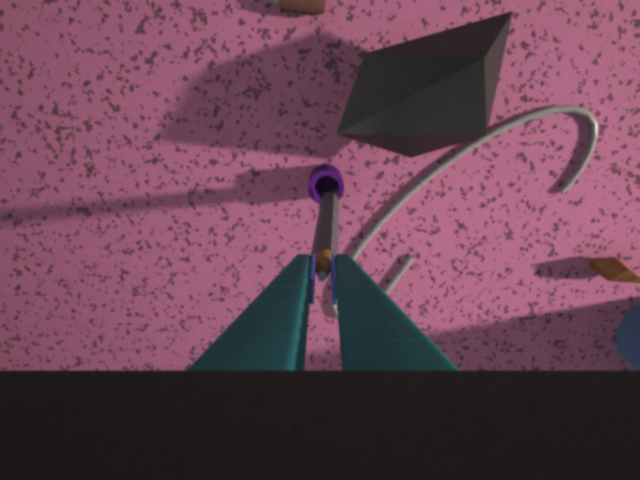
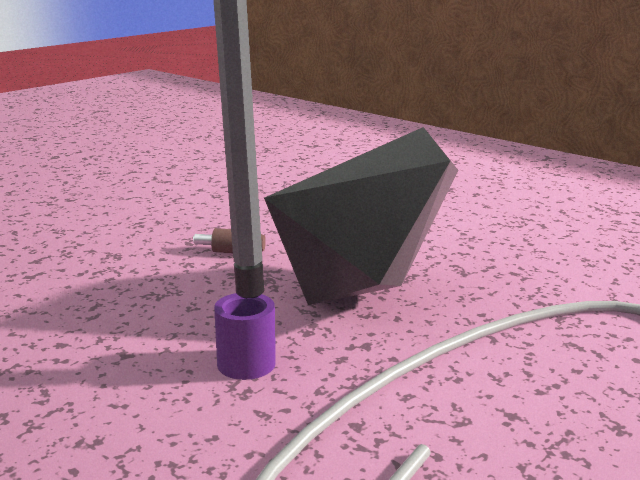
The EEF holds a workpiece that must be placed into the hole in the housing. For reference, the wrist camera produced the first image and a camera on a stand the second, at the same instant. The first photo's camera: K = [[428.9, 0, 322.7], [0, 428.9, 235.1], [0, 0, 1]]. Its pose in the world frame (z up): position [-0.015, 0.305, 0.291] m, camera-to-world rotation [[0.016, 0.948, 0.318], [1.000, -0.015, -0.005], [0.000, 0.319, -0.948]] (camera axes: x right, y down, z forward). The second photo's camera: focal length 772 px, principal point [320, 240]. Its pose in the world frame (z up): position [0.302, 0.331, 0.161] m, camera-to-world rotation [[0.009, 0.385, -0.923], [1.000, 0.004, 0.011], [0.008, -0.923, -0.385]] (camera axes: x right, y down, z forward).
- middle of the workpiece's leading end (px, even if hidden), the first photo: [330, 195]
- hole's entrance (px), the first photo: [326, 188]
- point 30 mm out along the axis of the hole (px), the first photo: [326, 199]
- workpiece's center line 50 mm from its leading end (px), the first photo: [328, 216]
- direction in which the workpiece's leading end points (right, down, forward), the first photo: [0.04, -0.30, 0.95]
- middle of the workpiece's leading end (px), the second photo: [250, 293]
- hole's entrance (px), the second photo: [244, 305]
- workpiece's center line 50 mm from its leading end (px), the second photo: [241, 163]
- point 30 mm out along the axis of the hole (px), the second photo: [242, 232]
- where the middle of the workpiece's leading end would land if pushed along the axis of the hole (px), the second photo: [250, 309]
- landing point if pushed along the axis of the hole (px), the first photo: [330, 193]
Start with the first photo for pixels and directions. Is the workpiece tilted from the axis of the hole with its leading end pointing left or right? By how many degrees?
right, 2°
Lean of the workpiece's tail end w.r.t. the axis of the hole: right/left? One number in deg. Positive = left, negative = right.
2
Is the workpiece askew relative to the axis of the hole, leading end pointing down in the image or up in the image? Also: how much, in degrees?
down, 1°
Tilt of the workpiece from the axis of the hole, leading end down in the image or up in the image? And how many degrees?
down, 1°
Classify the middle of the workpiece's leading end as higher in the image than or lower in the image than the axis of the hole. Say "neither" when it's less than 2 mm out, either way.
lower
